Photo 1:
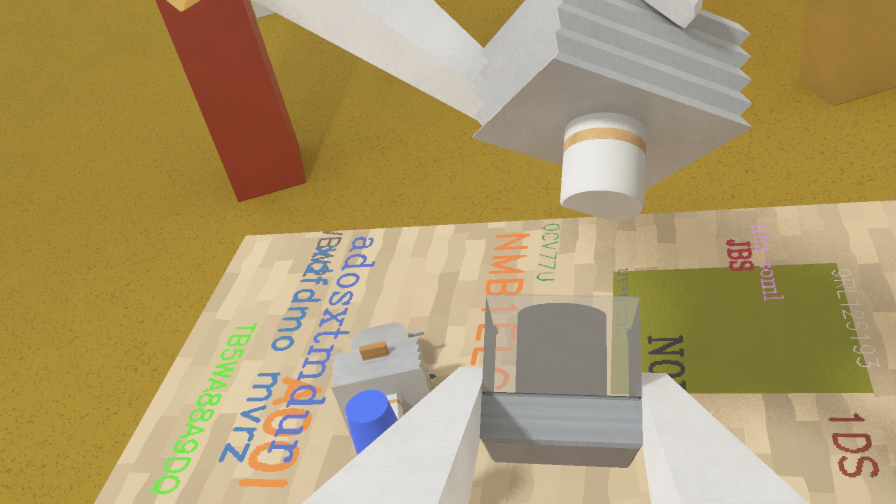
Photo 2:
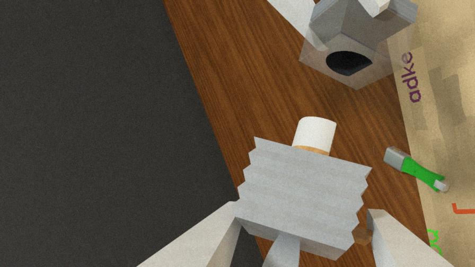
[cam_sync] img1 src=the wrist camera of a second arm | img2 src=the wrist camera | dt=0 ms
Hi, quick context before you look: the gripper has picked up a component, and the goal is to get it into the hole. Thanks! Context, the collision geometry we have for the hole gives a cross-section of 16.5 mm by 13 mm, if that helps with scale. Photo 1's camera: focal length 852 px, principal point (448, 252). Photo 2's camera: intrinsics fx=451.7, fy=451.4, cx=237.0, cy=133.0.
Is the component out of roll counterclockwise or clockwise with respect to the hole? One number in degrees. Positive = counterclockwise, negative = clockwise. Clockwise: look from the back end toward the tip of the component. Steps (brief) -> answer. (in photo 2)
Across its tip, its midline runs from (305, 122) to (339, 130)
Matched to the hole, that would run from (307, 119) to (336, 132)
So it's rolled about 30° counterclockwise
Final answer: +30

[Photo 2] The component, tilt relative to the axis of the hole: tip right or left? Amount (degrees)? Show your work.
Tip at (322, 126)
30 mm back along its center line: (298, 209)
If it were straight, that would be at (301, 209)
The difference has a component of 2.2 px left
At about 3.14 px/mm, that's 2.2 / 3.14 = 0.7 mm
Its back end leans asin(0.7 / 30) = 1° that way, so its tip points right
Final answer: Right, 1°

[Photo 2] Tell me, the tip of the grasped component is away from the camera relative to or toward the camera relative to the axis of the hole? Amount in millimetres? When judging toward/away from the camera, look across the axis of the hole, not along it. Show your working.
Photo 2: tip at (322, 126), hole at (349, 64)
Photo 1: tip at (601, 207), hole at (561, 316)
Let g be the gap along the axis, d the offset away from photo 2's camera, and s the offset to the right in photo 2
s ≈ -3.9 mm
In photo 2 it looks 22.3 mm out along the axis: 0.86 g + 0.51 d + 0.01 s = 22.3
In photo 1 it looks 7.5 mm across the axis (right is positive): 0.88 d - 0.48 s = 7.5
Solving: g = 22.2 mm, d = 6.4 mm
Final answer: Away, 6.4 mm

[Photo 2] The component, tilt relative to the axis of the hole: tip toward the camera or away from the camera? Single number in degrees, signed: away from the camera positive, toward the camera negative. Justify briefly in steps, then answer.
If it were straight, the component would be seen about 67° from end-on
It's seen about 70° from end-on
Its back end leans 70 - 67 = 3° away from the camera, so its tip points toward the camera
Final answer: -3
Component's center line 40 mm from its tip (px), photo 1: (609, 34)
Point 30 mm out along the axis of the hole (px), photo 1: (563, 171)
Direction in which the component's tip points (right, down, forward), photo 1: [-0.11, 0.93, -0.35]
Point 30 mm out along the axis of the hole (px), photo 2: (330, 143)
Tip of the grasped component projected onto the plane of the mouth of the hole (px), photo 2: (336, 71)
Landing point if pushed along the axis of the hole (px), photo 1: (602, 316)
